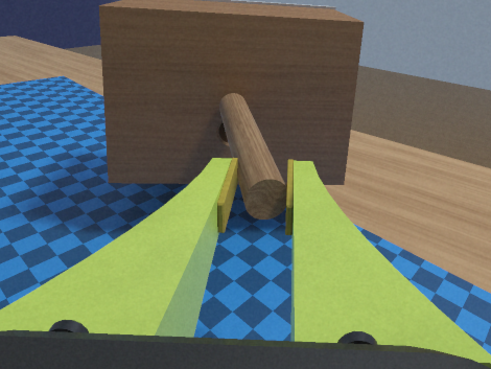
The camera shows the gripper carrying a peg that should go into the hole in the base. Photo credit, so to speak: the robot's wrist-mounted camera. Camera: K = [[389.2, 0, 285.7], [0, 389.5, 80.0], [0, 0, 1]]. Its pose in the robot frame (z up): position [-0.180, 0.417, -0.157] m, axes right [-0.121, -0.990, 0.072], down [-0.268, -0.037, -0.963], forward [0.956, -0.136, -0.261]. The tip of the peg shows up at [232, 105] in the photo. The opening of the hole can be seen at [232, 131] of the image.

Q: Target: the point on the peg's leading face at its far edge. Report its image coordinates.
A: [231, 118]
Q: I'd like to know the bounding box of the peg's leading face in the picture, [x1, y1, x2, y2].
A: [219, 93, 245, 118]
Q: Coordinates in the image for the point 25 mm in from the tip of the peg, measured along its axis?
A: [239, 124]
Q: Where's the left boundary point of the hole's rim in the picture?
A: [218, 131]
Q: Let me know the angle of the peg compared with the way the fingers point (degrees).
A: 15
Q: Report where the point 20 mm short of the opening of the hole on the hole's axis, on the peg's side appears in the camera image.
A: [230, 149]
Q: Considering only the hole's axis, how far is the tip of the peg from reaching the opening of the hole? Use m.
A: 0.0011 m
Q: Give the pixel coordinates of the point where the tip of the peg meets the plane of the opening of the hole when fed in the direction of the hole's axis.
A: [232, 105]
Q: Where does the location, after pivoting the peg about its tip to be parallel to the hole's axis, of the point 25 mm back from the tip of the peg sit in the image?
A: [231, 125]
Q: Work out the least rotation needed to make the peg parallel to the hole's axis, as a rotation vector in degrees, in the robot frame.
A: [0, -1, -8]
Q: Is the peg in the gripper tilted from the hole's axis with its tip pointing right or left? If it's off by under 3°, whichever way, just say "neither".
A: left
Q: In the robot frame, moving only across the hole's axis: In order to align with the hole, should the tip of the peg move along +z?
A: no
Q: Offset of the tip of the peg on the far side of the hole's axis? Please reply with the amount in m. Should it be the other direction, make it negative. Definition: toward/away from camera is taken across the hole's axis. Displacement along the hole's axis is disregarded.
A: -0.0140
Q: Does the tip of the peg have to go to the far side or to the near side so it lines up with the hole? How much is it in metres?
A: 0.0140 m to the far side
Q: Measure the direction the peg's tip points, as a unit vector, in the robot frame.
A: [0.99, 0.13, -0.01]
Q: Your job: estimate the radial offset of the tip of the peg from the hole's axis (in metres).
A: 0.0140
